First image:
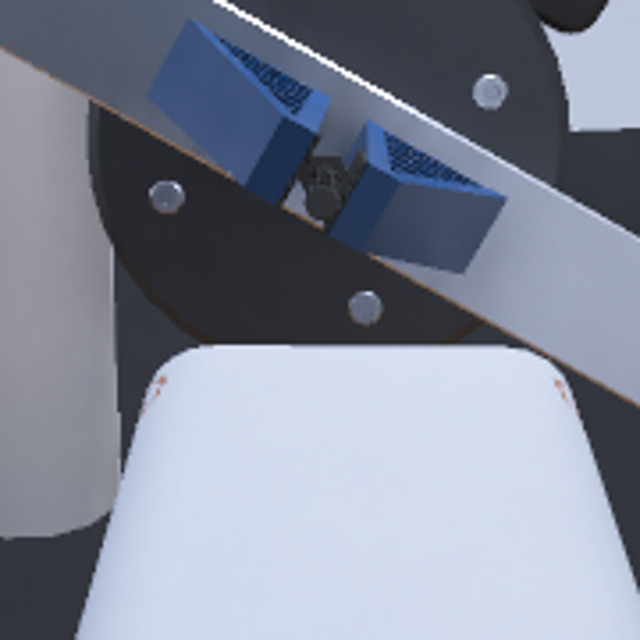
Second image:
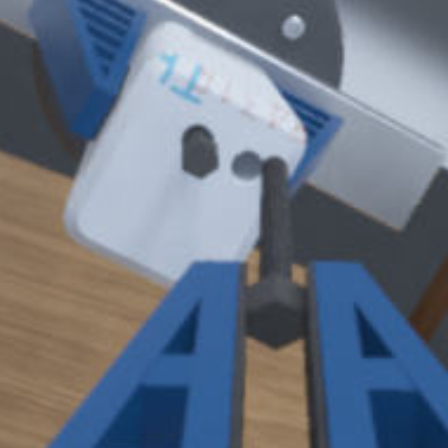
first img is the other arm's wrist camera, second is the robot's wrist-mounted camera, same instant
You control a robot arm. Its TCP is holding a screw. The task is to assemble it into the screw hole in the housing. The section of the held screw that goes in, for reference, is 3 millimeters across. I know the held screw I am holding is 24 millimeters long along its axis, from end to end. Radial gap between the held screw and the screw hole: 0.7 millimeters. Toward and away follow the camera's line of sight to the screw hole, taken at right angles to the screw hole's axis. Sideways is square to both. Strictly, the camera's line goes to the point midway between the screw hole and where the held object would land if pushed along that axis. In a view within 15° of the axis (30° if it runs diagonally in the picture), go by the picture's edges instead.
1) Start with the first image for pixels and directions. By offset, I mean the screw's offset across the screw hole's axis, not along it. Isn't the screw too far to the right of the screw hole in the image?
Yes

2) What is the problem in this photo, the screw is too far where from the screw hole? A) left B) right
B

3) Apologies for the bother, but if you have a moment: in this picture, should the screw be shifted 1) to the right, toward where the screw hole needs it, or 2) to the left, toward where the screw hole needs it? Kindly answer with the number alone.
2

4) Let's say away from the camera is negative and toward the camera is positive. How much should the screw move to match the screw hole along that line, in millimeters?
-7.1 mm

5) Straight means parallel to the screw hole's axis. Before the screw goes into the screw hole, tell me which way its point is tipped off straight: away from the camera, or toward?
Toward
